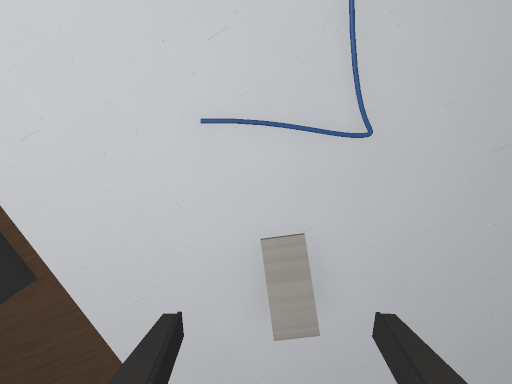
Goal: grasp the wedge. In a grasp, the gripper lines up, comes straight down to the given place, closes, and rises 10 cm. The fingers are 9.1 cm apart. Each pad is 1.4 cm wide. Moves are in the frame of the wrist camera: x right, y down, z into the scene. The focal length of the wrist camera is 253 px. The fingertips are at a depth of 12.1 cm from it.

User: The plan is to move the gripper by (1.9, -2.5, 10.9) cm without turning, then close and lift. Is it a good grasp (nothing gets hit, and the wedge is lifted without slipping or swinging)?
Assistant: No

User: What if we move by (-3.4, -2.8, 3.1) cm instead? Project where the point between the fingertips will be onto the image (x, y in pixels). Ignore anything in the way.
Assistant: (217, 250)

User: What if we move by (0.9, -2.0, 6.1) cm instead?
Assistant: (283, 251)
